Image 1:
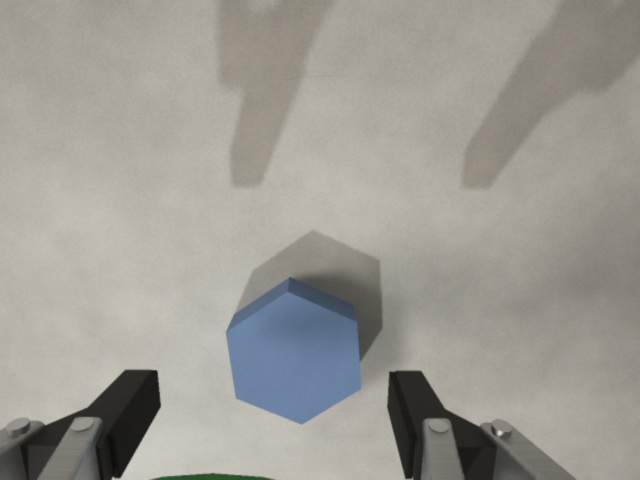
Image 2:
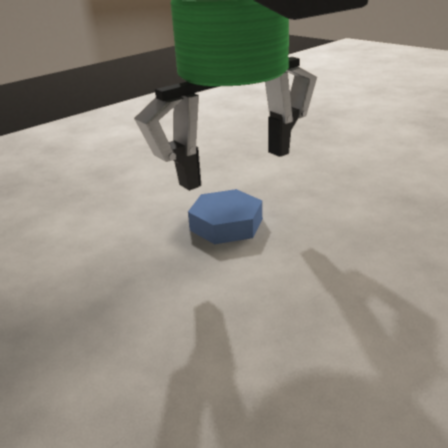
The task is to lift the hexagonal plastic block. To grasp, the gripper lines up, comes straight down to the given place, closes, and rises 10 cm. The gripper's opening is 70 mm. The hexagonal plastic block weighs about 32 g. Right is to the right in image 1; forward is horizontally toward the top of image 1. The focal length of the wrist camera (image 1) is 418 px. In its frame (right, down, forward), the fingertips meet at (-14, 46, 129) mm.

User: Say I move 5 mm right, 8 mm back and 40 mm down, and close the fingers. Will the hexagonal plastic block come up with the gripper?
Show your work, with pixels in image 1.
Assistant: Open fingertips: (209, 347) and (382, 348)
Their height above the table: 9 mm
Way in: clear.
The fingers overlap it by 7 mm from their tips.
Width at the pads: 50 mm
Once gripped, the pads press on it about 5° from head-on.
Weight: about 32 g
Center of mass: (295, 350), 2 mm horizontally from the middle of where it's gripped
The pads can hold that.
Answer: Yes
